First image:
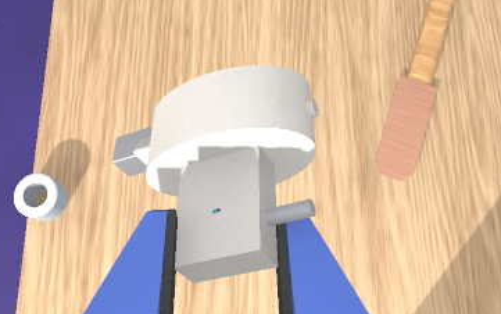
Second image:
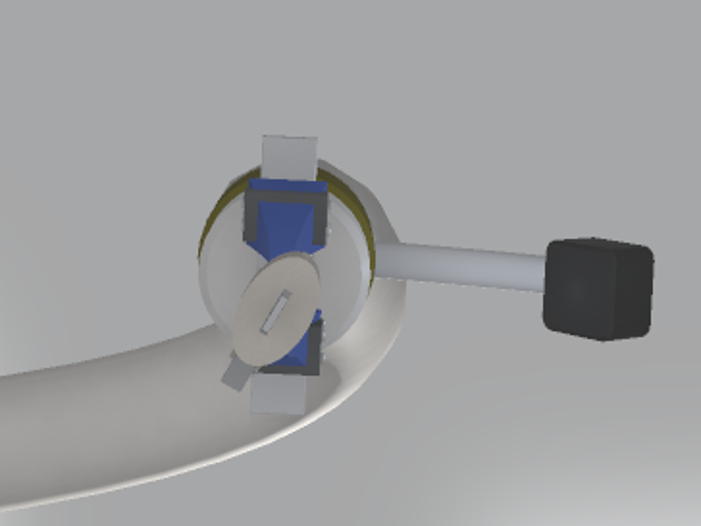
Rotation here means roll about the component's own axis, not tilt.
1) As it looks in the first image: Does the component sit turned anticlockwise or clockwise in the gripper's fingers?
anticlockwise
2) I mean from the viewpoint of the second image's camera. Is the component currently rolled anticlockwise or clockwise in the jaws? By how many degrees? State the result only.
28° clockwise
